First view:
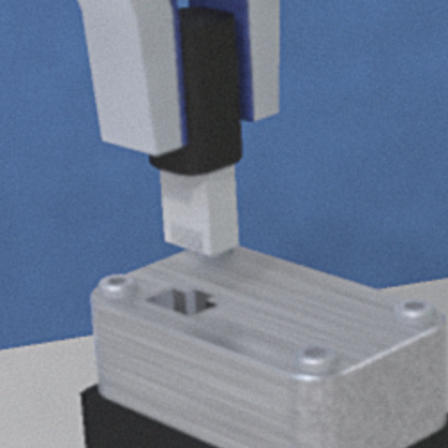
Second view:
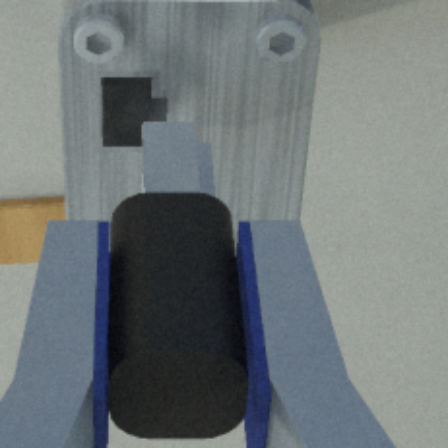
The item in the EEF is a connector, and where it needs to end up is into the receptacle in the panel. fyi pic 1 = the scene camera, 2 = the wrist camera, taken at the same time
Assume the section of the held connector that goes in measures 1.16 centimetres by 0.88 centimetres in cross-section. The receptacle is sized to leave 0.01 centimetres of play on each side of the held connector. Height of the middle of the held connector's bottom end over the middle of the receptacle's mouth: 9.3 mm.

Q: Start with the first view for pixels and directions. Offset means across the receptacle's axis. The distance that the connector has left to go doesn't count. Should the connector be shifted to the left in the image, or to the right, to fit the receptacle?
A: It should be shifted to the left.
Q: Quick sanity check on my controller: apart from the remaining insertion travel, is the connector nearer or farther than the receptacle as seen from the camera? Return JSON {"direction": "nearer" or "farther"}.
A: {"direction": "farther"}
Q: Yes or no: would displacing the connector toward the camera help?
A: Yes
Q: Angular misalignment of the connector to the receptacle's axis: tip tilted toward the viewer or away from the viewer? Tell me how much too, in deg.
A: 0°
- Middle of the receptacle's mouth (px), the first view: (181, 302)
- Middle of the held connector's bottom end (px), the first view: (201, 244)
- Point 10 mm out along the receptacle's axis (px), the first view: (177, 248)
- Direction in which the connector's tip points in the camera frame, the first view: [0.08, 0.94, 0.34]
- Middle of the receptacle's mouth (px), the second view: (126, 112)
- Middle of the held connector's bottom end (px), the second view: (167, 155)
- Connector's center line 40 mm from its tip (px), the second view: (178, 396)
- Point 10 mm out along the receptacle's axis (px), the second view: (126, 157)
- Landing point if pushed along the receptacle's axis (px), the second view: (166, 113)
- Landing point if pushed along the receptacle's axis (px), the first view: (205, 293)
